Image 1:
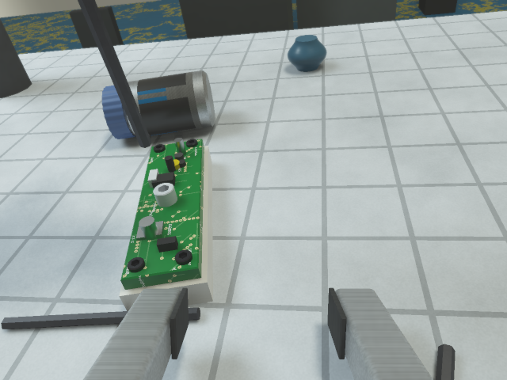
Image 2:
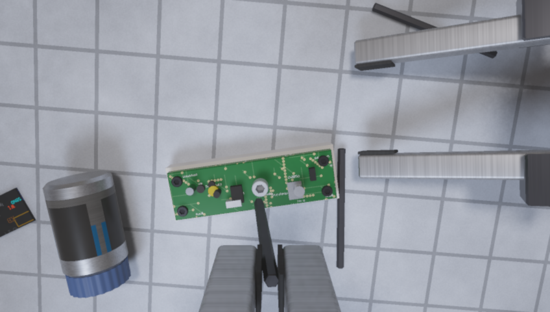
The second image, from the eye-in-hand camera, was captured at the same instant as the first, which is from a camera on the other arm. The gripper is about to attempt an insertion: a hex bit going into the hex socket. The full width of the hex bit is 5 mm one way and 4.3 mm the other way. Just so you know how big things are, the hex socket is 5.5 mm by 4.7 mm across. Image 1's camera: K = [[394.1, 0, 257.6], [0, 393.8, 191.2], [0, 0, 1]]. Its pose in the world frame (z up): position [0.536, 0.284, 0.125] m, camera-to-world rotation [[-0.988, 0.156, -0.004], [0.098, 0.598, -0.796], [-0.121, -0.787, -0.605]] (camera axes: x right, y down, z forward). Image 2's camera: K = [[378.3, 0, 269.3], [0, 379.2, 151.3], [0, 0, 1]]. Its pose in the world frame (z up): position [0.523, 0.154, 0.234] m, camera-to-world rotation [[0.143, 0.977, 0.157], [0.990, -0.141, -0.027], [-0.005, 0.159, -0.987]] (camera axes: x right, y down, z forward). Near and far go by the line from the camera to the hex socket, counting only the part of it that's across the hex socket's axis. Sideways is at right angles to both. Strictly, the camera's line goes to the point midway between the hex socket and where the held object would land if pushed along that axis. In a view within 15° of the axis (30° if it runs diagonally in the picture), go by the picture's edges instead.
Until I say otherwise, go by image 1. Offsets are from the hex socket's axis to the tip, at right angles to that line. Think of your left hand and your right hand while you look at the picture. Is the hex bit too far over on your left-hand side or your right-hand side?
It's too far over on the left-hand side.
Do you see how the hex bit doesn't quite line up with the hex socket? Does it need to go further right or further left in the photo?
It needs to go further right.
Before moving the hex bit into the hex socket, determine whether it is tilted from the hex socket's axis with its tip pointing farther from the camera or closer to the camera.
Farther
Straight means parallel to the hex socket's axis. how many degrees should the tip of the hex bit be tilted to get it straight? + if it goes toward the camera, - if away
+3.9°
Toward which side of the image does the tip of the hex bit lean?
Right
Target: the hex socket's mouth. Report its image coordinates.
(163, 188)
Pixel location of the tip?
(146, 145)
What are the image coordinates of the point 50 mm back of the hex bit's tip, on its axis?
(94, 21)
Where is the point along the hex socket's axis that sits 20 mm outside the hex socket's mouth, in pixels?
(150, 150)
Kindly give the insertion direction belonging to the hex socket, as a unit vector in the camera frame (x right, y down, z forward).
[0.12, 0.79, 0.61]
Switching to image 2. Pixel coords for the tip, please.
(258, 202)
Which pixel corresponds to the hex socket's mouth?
(260, 188)
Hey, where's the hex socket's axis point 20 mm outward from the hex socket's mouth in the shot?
(258, 198)
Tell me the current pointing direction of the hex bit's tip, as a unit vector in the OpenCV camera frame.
[-0.08, -0.18, 0.98]
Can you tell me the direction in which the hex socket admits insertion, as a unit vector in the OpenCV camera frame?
[0.00, -0.16, 0.99]
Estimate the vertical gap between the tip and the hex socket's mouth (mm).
22.7 mm
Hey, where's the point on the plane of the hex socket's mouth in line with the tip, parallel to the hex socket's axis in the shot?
(260, 190)
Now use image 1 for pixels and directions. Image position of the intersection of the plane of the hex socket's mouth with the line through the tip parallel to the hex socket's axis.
(161, 188)
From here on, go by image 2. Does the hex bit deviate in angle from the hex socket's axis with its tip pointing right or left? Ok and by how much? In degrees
Left, 4.9°
